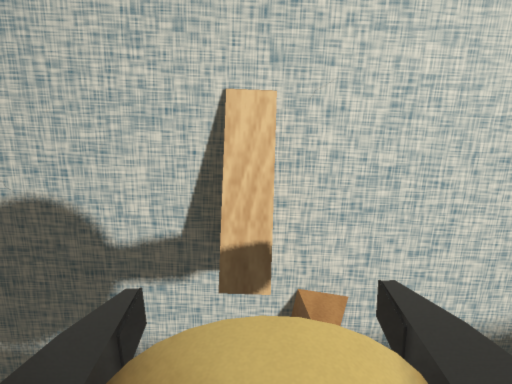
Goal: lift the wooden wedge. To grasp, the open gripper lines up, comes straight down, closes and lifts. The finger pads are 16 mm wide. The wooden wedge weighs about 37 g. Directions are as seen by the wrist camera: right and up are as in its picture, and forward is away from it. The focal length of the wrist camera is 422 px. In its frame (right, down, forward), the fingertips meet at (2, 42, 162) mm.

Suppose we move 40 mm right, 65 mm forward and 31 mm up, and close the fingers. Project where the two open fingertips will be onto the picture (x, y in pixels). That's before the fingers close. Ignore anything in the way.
(250, 215) and (416, 209)

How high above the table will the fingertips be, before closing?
21 mm

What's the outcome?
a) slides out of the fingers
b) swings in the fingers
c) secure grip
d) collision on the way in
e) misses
d
